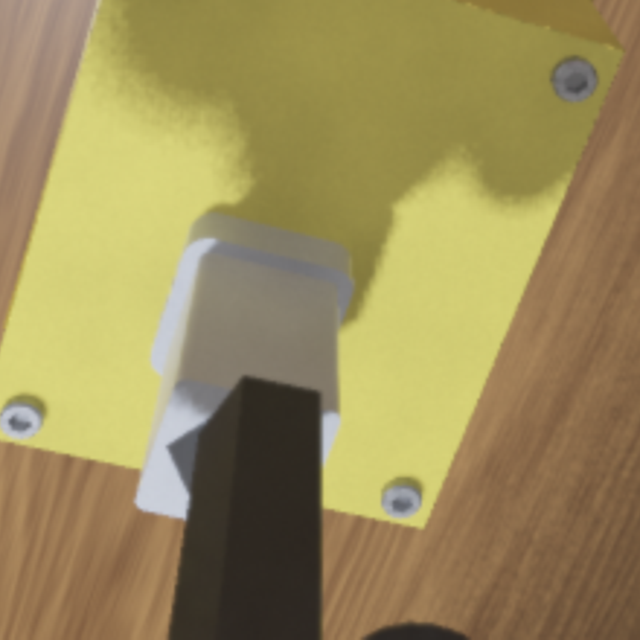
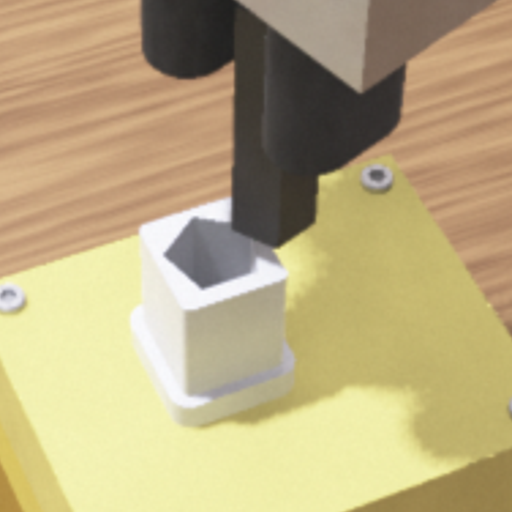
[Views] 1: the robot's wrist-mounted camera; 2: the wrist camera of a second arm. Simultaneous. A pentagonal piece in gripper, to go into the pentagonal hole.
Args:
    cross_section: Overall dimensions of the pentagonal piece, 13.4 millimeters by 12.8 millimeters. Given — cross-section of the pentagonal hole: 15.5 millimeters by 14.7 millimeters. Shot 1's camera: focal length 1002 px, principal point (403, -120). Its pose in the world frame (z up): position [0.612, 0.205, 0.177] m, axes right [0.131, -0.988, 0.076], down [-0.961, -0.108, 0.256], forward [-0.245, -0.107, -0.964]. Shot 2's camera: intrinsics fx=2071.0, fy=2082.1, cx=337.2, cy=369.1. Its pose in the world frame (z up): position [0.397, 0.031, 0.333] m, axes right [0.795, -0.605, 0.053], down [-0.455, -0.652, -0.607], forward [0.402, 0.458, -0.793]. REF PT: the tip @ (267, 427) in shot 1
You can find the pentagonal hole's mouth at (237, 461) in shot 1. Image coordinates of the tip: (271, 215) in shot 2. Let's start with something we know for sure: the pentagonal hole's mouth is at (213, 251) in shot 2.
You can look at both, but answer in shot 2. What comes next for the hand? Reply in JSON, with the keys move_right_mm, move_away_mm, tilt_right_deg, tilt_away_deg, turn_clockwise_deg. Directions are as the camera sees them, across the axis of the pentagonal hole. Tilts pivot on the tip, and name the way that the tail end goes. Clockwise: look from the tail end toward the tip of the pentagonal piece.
{"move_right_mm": -9.0, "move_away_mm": -3.5, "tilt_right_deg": 0, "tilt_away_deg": 0, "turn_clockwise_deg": 19}
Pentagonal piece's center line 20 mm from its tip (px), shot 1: (254, 612)
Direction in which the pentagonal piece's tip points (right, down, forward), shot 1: [-0.08, -0.26, 0.96]
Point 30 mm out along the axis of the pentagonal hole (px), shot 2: (214, 117)
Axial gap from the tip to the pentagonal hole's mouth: 4.9 mm
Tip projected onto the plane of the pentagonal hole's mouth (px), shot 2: (270, 236)
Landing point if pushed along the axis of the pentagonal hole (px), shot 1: (269, 392)
